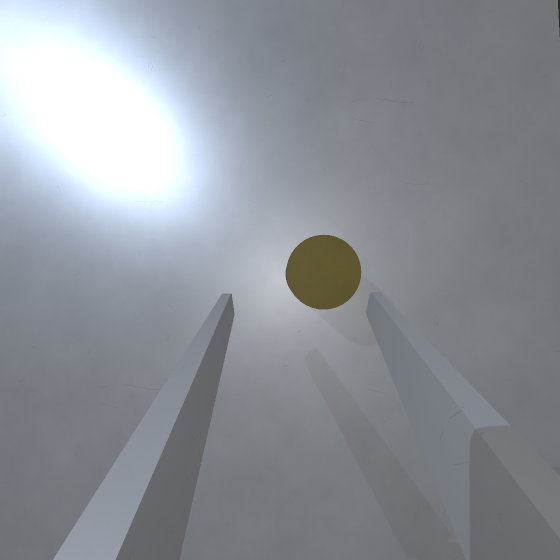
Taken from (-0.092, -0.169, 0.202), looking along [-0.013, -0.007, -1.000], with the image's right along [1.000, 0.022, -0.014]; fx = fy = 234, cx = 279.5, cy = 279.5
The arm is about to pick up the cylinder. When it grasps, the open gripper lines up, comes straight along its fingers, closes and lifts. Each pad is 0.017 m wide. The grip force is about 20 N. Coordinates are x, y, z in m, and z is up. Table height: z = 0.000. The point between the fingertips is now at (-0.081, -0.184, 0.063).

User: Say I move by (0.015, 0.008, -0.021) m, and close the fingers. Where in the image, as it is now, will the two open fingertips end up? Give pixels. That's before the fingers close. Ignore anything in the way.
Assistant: (262, 289) and (379, 288)

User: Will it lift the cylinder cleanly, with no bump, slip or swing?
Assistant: Yes
